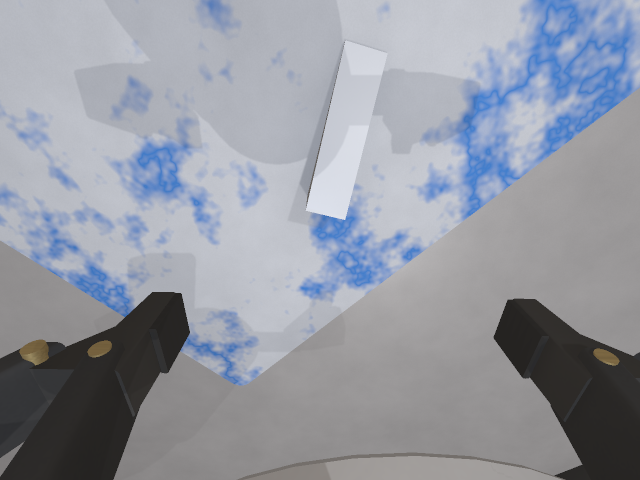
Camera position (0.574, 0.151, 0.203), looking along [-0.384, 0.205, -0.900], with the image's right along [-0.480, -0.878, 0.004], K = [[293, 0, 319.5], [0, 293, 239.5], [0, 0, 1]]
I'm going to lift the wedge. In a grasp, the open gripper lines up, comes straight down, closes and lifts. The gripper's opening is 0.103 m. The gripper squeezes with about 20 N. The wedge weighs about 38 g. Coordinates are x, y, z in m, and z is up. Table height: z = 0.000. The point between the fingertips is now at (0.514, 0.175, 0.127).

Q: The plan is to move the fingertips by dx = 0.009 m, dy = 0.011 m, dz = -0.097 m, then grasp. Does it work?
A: No

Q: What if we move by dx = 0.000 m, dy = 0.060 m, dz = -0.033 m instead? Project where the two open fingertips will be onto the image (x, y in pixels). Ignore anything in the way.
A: (115, 315) and (334, 319)

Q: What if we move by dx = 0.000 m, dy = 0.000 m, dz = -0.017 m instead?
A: (205, 282) and (474, 288)
